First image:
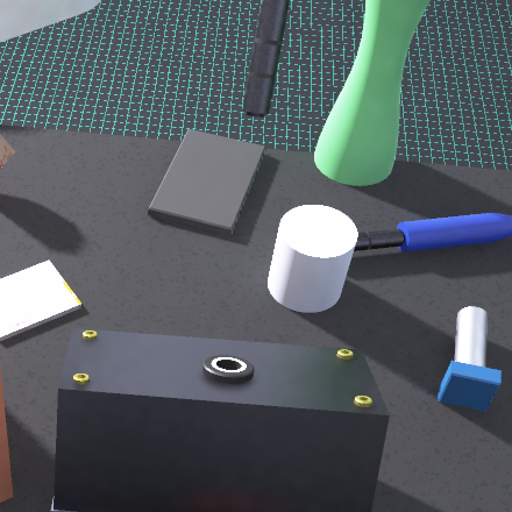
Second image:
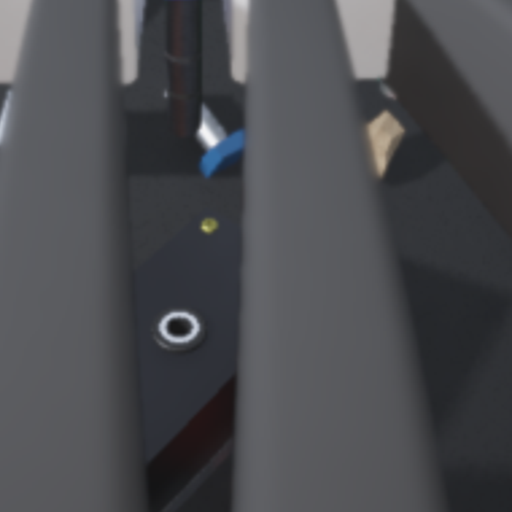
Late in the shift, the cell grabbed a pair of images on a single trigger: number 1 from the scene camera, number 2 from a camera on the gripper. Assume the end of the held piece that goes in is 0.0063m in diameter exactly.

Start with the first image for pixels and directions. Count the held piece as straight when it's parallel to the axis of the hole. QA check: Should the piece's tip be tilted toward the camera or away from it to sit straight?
The tip should be tilted 4.4° away from the camera.

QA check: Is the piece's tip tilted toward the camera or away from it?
The tip is tilted 4.4° toward the camera.

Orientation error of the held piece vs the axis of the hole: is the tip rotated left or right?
left

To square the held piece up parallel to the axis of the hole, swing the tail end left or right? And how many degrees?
3.8 degrees left

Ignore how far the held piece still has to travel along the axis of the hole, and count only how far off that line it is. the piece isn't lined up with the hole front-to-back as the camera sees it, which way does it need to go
back, away from the camera

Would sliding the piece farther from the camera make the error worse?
No

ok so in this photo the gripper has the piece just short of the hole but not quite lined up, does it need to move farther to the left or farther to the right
farther to the right

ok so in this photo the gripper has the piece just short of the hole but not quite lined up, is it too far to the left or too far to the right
too far to the left

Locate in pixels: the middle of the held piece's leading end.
(254, 115)

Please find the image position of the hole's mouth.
(228, 364)

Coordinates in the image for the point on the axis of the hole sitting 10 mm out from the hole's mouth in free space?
(232, 330)

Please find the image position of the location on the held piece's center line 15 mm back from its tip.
(266, 50)

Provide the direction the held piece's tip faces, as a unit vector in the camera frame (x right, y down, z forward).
[-0.11, 0.93, 0.34]

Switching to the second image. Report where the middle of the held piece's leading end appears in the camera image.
(184, 130)

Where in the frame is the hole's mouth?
(179, 327)

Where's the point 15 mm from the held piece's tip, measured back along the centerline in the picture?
(184, 61)

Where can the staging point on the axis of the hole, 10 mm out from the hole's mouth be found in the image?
(179, 303)

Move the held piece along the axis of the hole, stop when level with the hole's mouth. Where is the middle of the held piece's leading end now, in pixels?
(185, 334)

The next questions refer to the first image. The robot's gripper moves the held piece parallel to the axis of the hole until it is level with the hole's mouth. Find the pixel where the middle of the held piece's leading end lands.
(225, 368)

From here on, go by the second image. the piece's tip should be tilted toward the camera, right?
no
